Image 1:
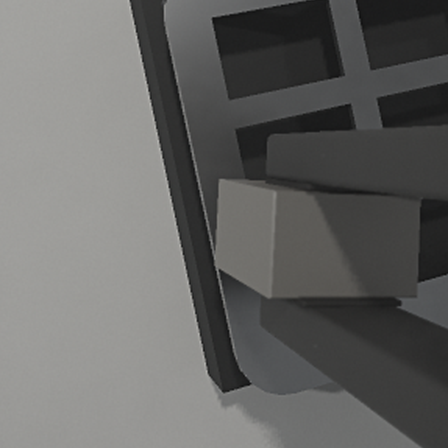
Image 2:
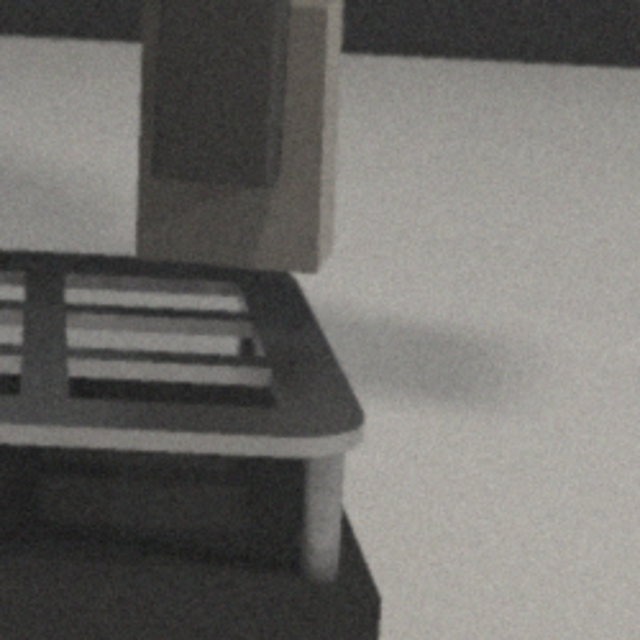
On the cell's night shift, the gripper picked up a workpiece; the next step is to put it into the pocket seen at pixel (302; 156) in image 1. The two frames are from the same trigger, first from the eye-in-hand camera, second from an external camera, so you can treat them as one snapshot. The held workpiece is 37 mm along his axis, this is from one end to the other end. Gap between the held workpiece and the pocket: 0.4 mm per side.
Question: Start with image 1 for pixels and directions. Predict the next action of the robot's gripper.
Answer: Roll the workpiece 15 degrees counterclockwise, as seen from its tail end. Shift the workpiece 0.014 m up in the image and 0.006 m away from the camera. Then push it straight in.
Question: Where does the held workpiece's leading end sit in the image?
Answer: x=278, y=223
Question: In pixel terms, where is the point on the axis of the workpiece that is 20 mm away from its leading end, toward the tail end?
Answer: x=312, y=233
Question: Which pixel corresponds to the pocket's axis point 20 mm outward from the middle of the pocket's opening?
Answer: x=333, y=157
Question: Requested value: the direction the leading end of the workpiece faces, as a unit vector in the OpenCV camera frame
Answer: [-0.30, 0.06, 0.95]
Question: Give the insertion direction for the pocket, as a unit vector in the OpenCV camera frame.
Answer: [-0.27, 0.07, 0.96]
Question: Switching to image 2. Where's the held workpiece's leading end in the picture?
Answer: x=235, y=256
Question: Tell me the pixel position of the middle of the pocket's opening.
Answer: x=163, y=333
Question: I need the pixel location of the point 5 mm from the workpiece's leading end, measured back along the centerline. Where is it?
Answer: x=236, y=221
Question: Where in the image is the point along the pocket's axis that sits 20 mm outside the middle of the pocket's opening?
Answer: x=171, y=190
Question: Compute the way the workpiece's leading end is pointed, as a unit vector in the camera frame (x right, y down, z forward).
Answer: [-0.03, 1.00, 0.08]
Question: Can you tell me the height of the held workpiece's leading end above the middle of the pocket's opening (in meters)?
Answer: 0.009
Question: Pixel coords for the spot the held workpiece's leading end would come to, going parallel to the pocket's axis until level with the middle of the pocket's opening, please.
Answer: x=232, y=317
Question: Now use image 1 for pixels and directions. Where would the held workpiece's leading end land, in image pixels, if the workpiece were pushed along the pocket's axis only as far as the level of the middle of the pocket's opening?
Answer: x=267, y=219
